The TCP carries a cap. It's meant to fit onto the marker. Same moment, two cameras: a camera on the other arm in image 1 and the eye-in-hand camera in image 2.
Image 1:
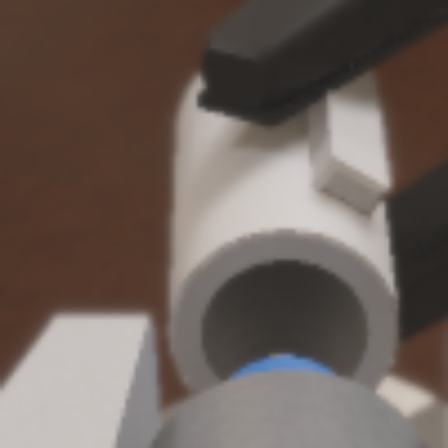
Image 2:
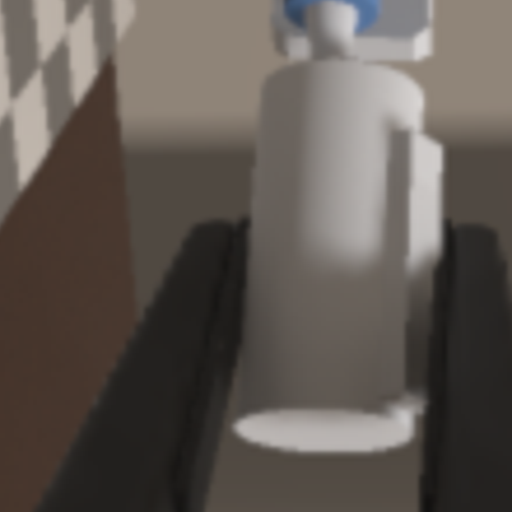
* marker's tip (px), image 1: [282, 374]
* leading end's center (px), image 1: [284, 334]
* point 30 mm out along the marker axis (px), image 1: [273, 169]
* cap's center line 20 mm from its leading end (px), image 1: [278, 196]
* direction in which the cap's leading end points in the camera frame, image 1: [0.10, 0.47, -0.88]
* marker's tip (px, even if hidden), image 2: [327, 68]
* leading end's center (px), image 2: [342, 91]
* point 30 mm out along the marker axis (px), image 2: [308, 395]
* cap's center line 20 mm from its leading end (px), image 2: [330, 307]
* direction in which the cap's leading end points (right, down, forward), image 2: [0.01, -0.91, 0.41]
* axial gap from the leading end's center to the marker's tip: 2.4 mm
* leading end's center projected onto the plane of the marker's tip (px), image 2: [343, 67]
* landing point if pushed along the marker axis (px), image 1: [285, 353]
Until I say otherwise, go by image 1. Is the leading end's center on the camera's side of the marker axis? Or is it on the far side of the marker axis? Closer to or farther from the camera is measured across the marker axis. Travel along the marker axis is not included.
camera's side
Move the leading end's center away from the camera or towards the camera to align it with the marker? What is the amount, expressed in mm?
1.4 mm away
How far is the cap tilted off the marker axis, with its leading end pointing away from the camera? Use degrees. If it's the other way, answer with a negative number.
0
